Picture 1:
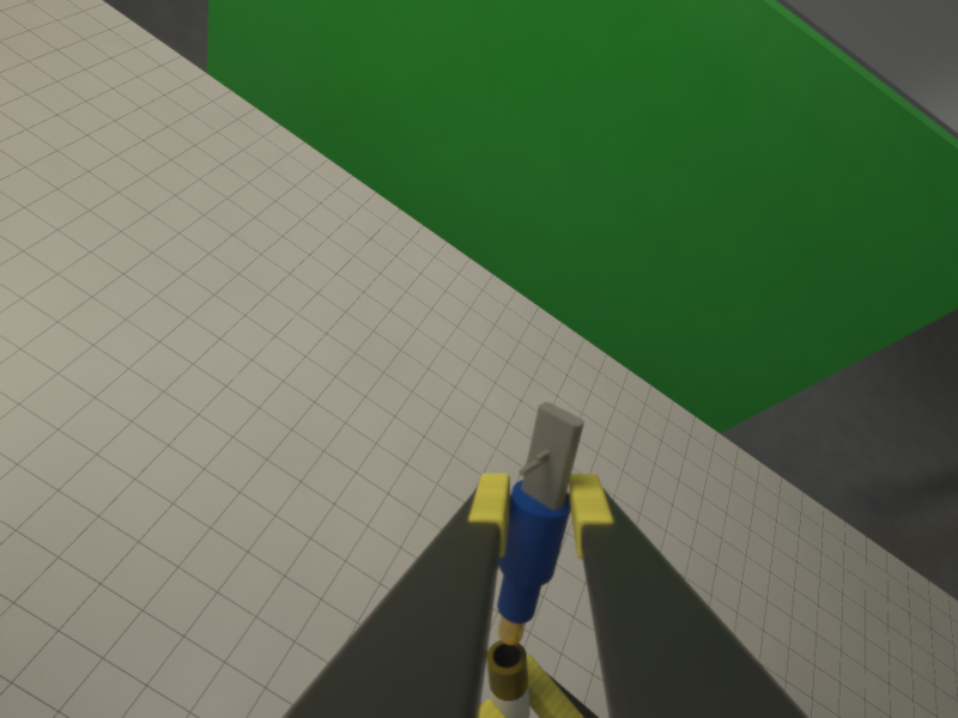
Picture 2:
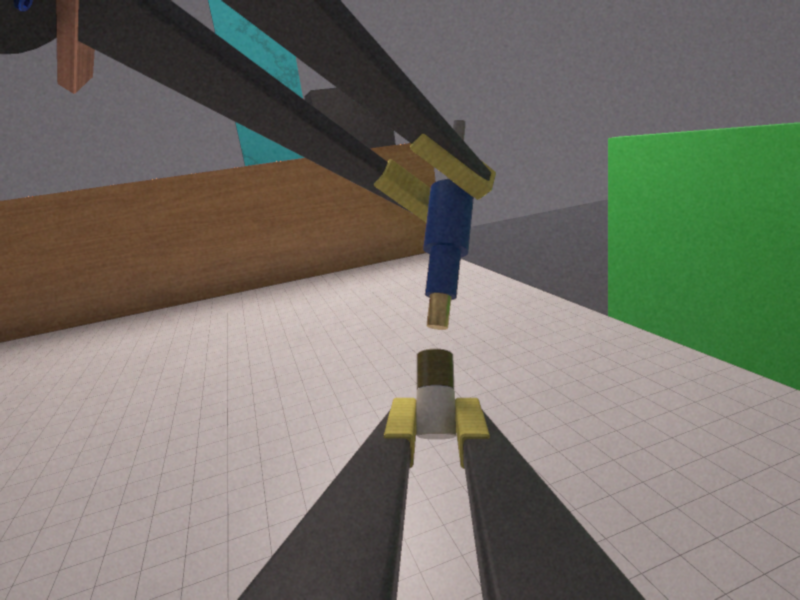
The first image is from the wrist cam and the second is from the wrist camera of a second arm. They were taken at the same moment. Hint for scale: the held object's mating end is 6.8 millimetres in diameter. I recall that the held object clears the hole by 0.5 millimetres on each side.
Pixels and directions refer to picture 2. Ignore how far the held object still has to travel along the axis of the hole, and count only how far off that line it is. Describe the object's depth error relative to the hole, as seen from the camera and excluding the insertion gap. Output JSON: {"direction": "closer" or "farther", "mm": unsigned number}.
{"direction": "closer", "mm": 1.0}

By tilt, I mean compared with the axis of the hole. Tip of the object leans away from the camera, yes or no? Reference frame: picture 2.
Yes

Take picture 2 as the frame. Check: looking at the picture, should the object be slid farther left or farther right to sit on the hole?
Farther left

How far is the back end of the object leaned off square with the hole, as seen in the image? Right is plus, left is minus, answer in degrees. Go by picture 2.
7°

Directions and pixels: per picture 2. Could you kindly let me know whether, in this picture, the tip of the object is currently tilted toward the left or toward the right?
The tip is tilted toward the left.

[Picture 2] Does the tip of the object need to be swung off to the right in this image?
Yes.
